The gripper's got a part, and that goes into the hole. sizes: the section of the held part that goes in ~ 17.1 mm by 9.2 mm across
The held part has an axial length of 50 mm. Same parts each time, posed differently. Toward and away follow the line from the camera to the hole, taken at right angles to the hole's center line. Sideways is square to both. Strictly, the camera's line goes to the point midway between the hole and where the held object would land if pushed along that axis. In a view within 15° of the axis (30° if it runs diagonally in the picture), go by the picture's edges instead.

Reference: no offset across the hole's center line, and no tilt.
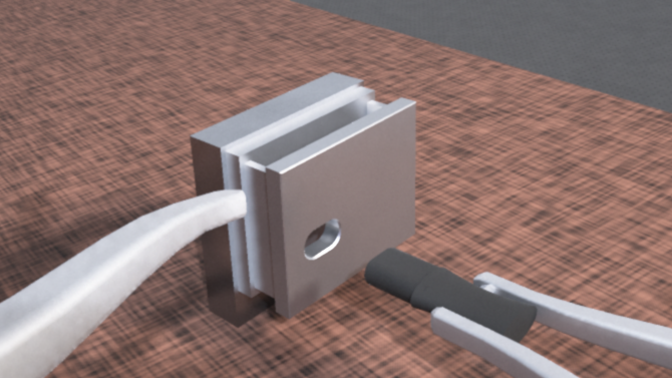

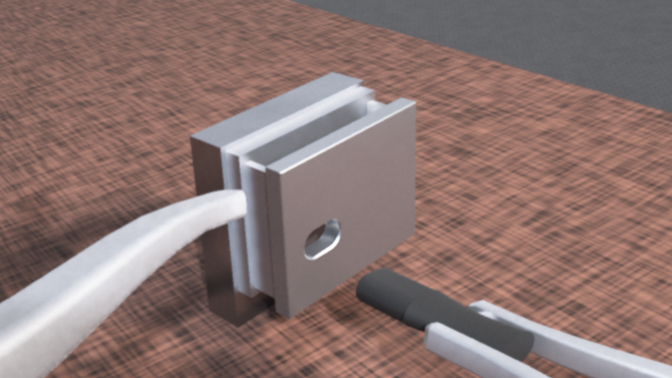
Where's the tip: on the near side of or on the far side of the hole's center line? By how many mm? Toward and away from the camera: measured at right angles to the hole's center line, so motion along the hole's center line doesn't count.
Near side, 8.4 mm
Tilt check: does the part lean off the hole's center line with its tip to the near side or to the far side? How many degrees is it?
0 degrees
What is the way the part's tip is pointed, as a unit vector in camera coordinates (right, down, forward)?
[-0.67, -0.24, 0.70]

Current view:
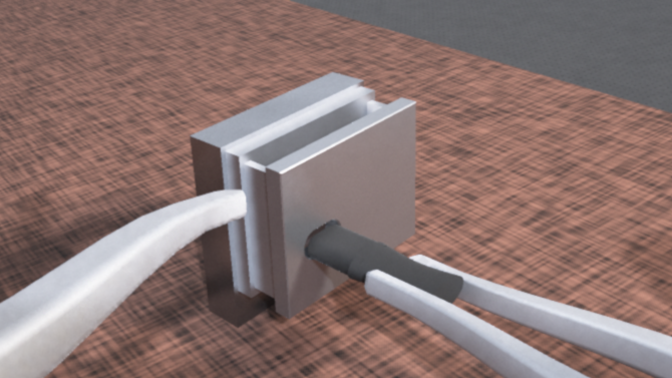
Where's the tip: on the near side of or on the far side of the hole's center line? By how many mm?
Far side, 0.2 mm
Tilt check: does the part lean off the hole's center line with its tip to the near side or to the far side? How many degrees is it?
0 degrees
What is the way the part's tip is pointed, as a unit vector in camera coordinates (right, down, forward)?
[-0.67, -0.24, 0.70]

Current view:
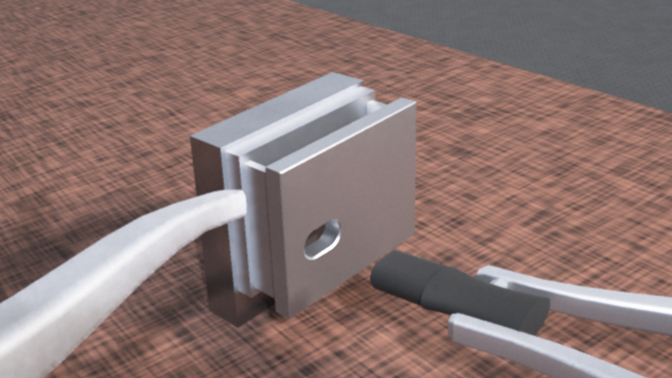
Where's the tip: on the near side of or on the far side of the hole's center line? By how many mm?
Near side, 4.3 mm
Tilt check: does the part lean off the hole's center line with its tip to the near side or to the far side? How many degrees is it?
Near side, 1 degree
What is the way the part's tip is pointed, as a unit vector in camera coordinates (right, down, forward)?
[-0.71, -0.17, 0.68]

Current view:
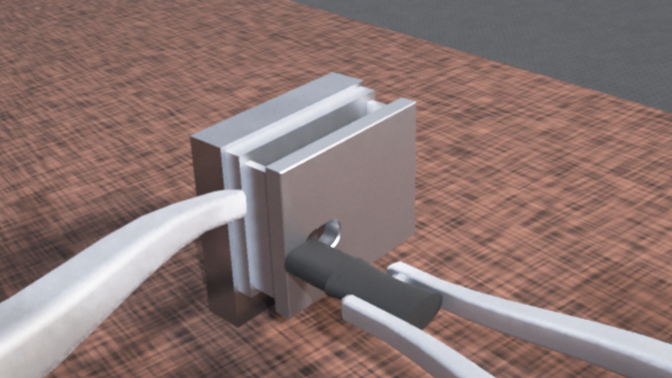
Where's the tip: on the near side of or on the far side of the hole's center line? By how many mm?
Near side, 8.1 mm
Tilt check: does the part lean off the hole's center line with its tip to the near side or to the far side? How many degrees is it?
0 degrees
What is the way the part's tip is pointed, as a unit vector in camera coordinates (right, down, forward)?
[-0.67, -0.24, 0.70]

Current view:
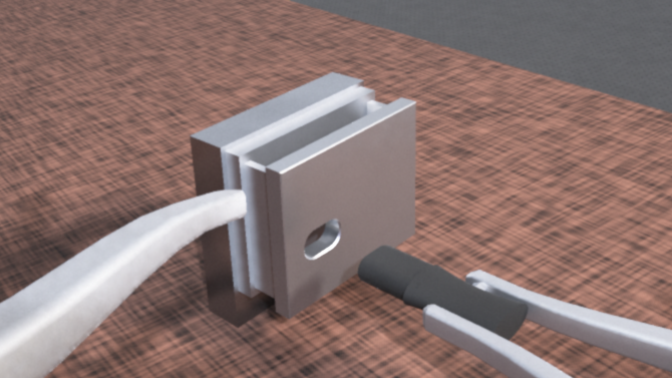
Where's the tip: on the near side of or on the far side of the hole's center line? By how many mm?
Far side, 0.4 mm
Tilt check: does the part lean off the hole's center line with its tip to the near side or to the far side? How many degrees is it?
0 degrees
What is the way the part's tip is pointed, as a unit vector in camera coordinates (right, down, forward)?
[-0.67, -0.25, 0.70]

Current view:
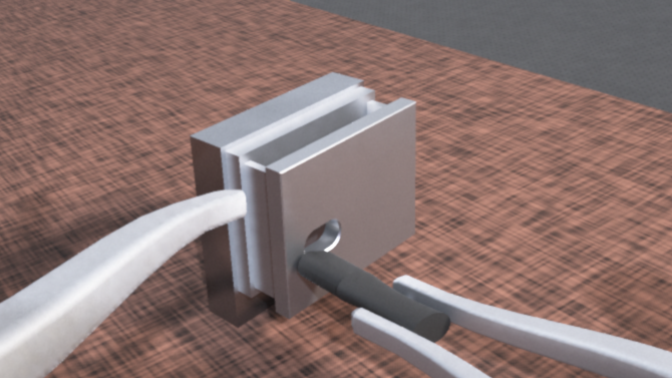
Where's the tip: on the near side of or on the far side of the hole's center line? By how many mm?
Near side, 1.9 mm
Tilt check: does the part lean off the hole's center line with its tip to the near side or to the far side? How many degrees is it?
Far side, 1 degree
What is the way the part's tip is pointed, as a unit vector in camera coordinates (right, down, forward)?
[-0.64, -0.28, 0.72]

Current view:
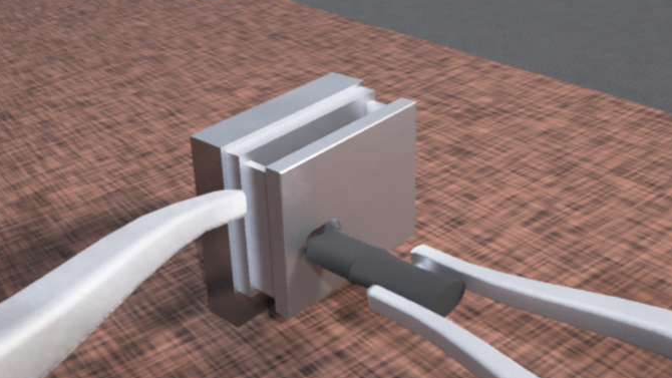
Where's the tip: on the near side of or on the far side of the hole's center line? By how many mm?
Near side, 2.5 mm
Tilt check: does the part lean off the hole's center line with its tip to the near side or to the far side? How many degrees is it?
Near side, 2 degrees
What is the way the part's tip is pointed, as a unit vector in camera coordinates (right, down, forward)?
[-0.70, -0.24, 0.68]
